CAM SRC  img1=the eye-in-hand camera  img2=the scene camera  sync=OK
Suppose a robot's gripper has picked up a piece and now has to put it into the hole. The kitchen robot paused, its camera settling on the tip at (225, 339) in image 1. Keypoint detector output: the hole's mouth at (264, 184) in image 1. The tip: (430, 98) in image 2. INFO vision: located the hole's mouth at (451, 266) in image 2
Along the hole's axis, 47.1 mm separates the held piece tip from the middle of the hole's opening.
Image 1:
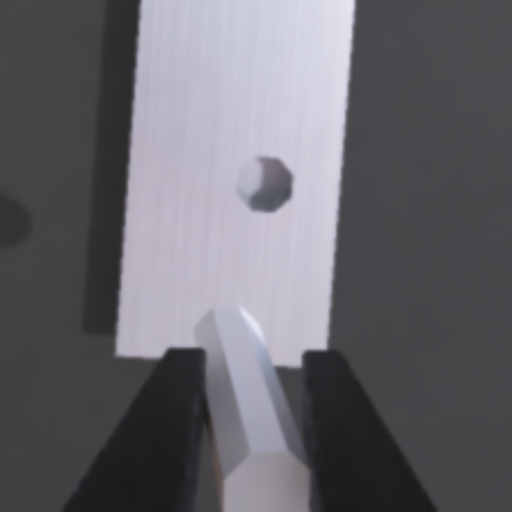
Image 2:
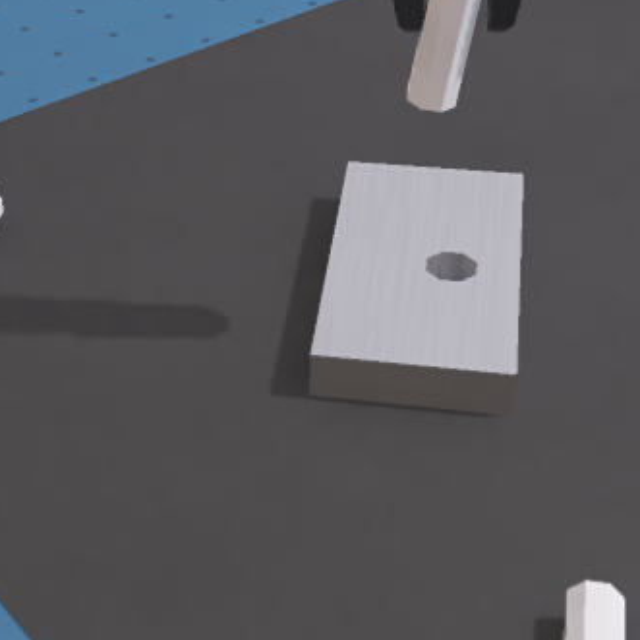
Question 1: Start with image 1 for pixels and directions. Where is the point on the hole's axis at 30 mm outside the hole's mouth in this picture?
(272, 236)

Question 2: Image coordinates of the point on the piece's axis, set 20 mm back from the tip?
(246, 414)

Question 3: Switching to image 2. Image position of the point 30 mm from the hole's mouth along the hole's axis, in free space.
(461, 149)

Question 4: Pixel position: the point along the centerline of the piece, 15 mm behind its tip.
(446, 32)

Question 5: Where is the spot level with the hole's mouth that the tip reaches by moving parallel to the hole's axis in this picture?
(416, 288)

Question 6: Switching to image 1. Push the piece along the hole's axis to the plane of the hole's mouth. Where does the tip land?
(226, 230)

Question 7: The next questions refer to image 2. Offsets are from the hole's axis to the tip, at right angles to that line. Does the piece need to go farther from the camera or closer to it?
Farther from the camera, by 9.5 mm.

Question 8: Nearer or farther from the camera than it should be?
nearer

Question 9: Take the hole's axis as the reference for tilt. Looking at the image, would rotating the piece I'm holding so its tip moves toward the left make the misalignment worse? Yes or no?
Yes

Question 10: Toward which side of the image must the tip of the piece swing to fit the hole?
Right

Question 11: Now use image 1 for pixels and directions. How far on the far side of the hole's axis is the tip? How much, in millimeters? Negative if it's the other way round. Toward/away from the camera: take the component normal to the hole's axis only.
8.6

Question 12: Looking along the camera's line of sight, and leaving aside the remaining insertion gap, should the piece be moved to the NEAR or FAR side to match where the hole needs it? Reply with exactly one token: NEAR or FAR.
NEAR
